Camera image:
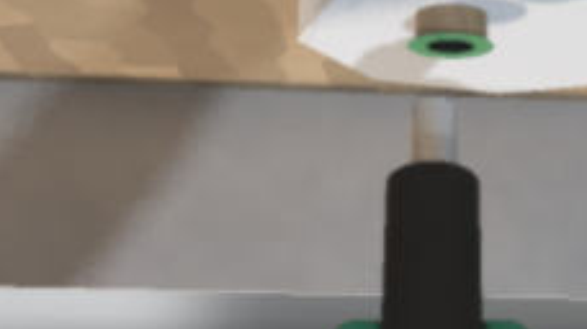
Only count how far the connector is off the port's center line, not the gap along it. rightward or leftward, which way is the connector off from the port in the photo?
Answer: leftward
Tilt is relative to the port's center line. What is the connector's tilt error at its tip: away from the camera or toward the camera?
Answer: The tip is off by 22° away from the camera.
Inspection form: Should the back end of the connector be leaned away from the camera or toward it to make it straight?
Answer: The back end should be leaned 22° away from the camera.
